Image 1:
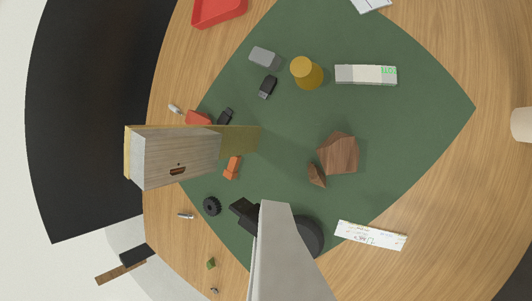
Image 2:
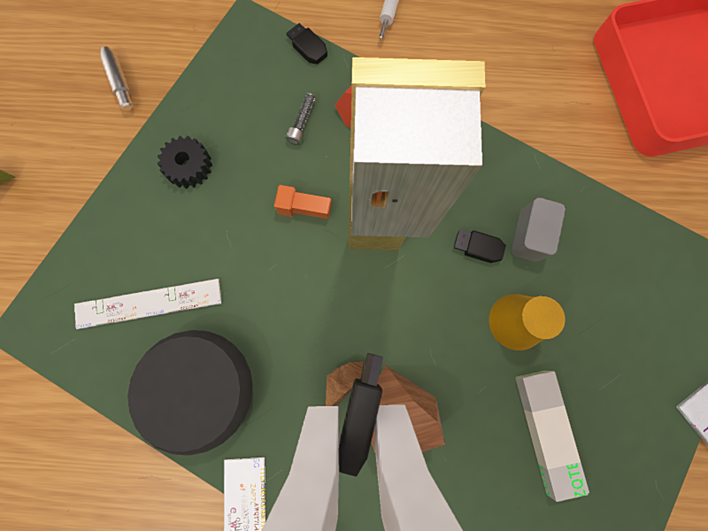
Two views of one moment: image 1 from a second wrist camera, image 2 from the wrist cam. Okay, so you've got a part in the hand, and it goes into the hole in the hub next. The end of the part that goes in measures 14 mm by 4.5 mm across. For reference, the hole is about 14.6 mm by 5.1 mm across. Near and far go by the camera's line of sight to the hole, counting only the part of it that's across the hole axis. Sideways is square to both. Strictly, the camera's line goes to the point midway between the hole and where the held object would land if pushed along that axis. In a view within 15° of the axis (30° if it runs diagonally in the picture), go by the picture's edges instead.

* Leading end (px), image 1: [235, 203]
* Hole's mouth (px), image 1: [177, 171]
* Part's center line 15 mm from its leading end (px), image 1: [256, 218]
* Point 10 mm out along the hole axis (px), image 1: [186, 176]
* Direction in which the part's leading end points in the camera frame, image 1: [-0.81, -0.49, 0.33]
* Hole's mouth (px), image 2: [379, 199]
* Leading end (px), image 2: [374, 354]
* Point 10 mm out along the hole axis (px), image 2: [378, 228]
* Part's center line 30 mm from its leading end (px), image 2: [351, 452]
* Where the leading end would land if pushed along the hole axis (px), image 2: [377, 200]
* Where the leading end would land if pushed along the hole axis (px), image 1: [178, 171]

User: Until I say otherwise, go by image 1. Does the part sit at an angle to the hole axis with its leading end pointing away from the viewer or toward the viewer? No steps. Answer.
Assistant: Toward

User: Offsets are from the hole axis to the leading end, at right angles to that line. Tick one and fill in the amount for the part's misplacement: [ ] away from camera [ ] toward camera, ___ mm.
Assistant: Away from camera, 0.9 mm

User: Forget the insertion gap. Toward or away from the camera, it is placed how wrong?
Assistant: Too far away from the camera

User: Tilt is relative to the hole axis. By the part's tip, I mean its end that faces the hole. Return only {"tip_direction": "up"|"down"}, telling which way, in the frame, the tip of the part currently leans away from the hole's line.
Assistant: {"tip_direction": "up"}

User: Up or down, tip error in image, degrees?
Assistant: Up 10°

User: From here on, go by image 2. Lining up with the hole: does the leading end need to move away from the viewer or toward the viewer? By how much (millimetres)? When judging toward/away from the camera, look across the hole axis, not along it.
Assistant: Toward, 0.7 mm
